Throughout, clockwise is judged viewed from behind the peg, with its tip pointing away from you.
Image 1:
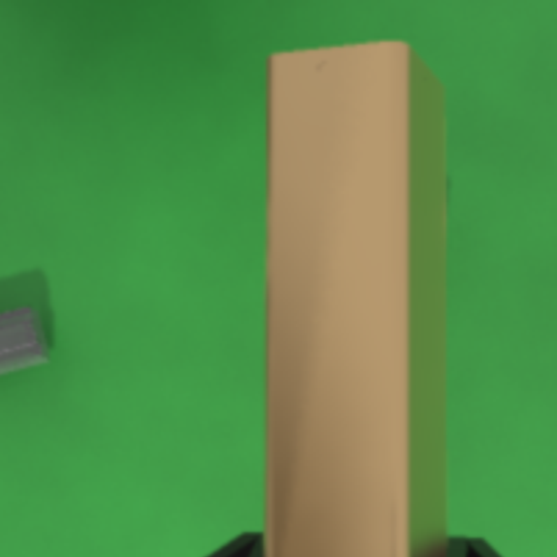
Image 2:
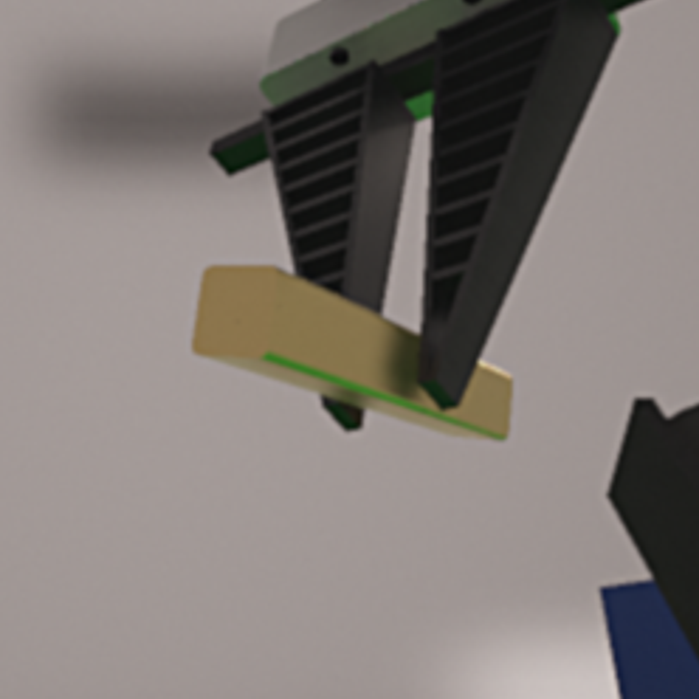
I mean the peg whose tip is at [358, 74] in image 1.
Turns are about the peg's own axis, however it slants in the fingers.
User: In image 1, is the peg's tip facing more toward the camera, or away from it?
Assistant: Away
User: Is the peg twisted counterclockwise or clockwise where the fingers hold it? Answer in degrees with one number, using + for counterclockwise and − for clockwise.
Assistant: +16
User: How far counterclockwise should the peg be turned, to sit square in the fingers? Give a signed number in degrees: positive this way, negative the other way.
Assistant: -16
